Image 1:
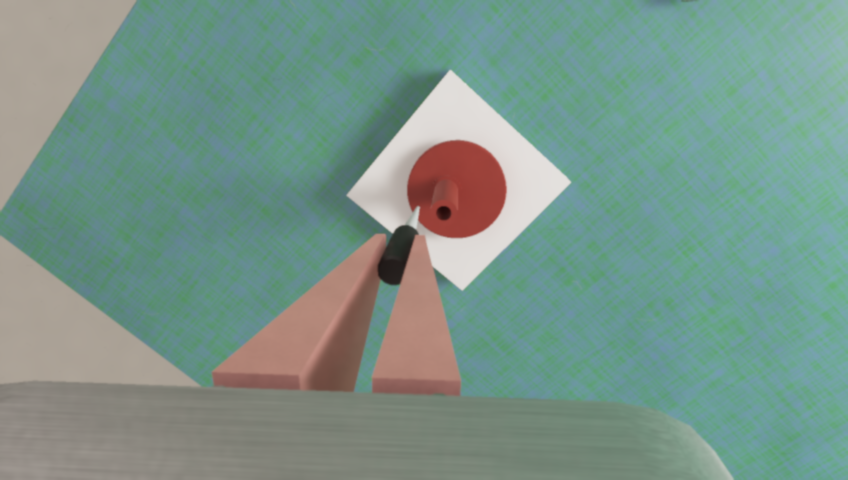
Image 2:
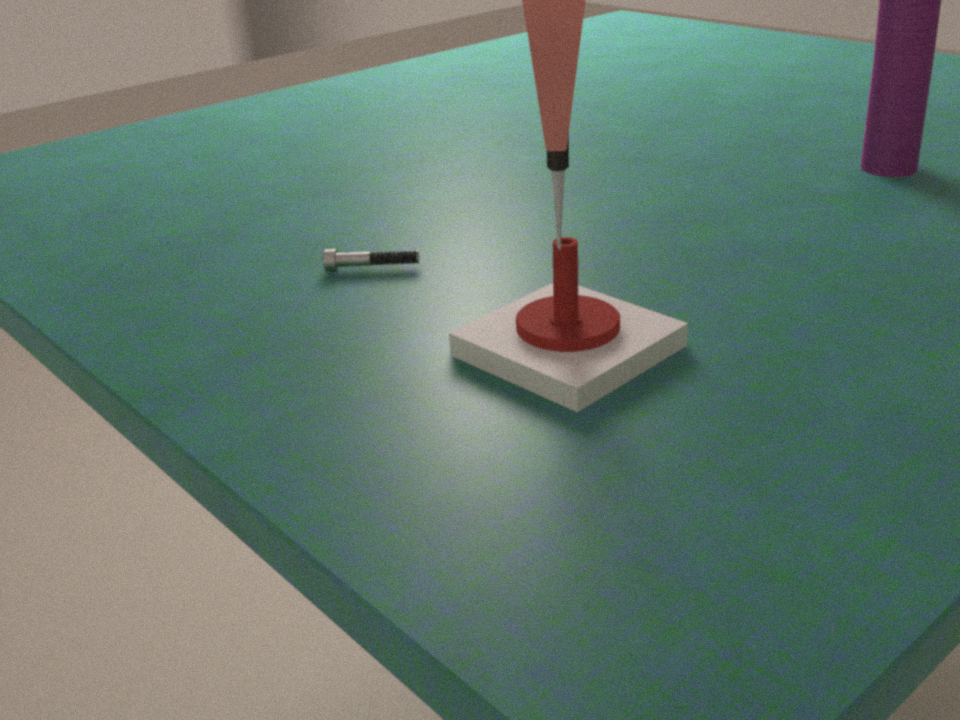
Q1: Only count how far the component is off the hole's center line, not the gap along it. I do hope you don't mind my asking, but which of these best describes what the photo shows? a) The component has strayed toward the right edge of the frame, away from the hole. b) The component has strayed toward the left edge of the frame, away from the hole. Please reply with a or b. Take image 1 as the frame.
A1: b
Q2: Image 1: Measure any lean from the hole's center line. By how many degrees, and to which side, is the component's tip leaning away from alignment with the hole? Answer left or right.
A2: 2 degrees, right
